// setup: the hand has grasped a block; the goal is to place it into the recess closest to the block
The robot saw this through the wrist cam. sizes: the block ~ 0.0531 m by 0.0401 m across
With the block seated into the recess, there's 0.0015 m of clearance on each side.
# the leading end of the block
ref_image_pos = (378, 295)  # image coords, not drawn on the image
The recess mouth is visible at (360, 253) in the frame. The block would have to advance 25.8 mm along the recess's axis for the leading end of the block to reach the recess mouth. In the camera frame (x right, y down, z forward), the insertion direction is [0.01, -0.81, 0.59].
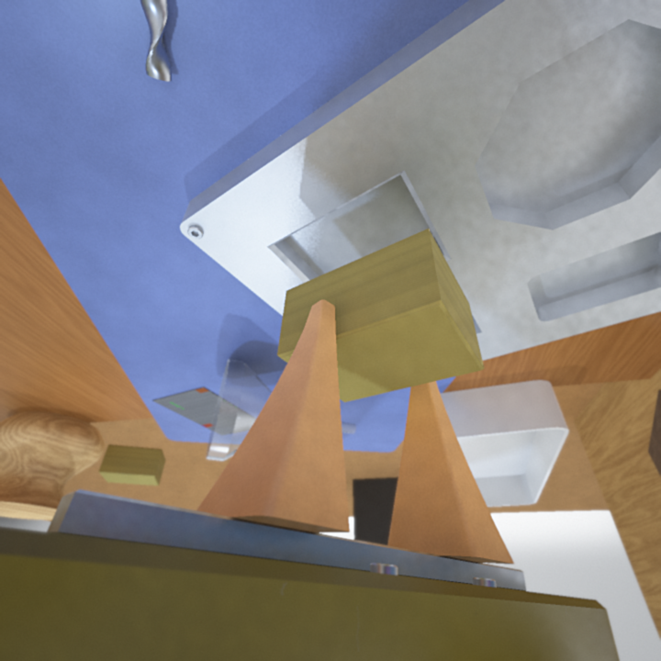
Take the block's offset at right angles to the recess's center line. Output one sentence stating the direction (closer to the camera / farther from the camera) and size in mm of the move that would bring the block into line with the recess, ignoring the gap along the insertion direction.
Move it 2 mm farther from the camera.
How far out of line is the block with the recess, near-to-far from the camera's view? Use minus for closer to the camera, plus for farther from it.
-2 mm
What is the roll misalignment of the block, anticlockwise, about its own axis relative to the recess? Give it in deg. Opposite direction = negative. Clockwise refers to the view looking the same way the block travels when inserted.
0
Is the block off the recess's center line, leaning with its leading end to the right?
Yes
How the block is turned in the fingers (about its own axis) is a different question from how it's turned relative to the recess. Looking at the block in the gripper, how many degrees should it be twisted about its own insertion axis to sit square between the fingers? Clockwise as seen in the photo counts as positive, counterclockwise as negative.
-15°
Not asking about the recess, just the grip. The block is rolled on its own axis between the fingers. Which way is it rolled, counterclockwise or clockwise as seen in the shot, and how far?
Clockwise, 15°
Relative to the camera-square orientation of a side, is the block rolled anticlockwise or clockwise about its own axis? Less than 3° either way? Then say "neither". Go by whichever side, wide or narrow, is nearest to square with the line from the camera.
Anticlockwise
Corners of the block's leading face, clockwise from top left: (289, 289), (426, 229), (465, 301), (345, 340)
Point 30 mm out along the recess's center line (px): (363, 309)
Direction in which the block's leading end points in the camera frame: [0.04, -0.82, 0.57]
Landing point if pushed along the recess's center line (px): (374, 247)
